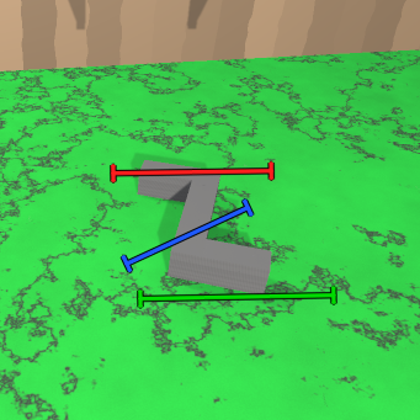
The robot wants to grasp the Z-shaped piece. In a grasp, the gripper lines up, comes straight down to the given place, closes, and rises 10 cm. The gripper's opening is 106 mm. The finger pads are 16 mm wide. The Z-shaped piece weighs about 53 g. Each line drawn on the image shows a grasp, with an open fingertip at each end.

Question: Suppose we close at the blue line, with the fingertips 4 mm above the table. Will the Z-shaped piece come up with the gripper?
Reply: Yes
